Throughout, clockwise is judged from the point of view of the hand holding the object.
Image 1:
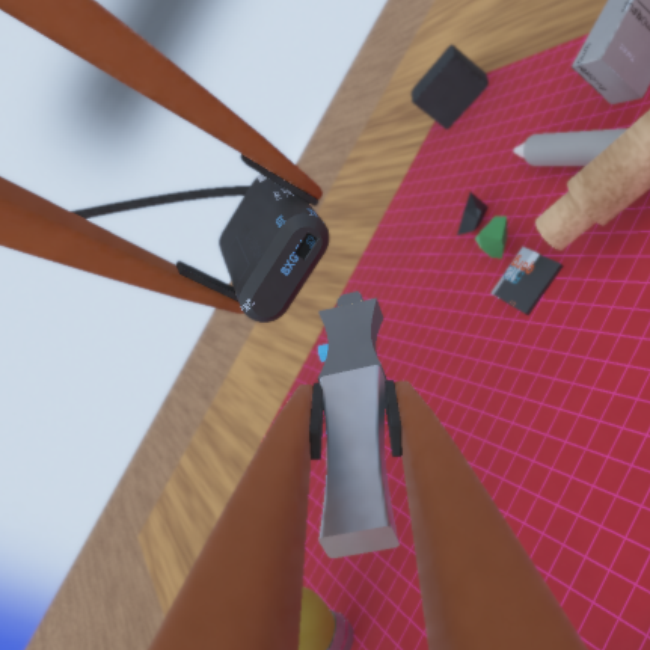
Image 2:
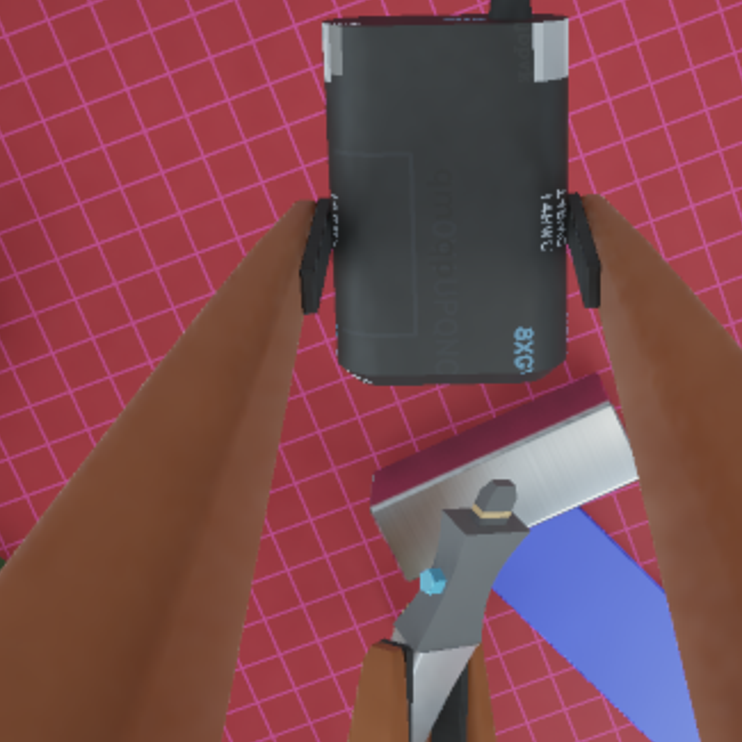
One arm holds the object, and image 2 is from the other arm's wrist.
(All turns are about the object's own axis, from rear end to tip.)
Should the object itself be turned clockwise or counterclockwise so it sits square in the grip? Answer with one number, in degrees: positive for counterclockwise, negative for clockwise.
-15

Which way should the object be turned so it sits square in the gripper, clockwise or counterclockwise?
clockwise

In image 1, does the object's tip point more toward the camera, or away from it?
away
